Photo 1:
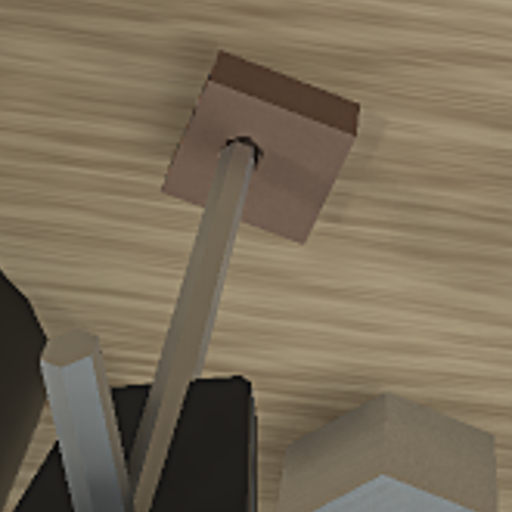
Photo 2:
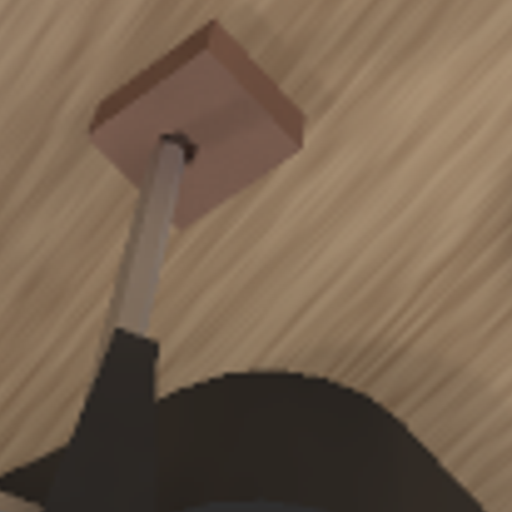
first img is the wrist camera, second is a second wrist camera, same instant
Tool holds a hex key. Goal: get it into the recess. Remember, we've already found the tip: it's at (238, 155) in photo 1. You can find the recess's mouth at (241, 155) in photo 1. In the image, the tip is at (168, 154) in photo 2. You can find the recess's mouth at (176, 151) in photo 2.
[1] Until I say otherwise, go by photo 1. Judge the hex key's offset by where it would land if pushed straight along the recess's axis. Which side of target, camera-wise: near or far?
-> Near.
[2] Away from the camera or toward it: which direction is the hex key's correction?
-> Away from the camera.
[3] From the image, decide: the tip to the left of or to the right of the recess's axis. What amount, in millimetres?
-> left, 0.3 mm
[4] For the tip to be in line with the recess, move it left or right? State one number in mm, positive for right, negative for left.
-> 0.3
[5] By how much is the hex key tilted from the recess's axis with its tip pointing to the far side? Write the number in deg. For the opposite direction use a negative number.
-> 0.0
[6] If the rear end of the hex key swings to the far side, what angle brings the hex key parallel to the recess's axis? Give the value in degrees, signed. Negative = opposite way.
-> 0.0
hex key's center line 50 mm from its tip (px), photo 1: (164, 426)
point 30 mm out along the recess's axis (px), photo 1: (203, 295)
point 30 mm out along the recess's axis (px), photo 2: (143, 288)
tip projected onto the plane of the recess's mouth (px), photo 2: (170, 149)
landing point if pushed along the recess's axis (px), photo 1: (239, 149)
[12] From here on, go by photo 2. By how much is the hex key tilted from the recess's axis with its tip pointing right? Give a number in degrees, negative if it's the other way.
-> 0.0
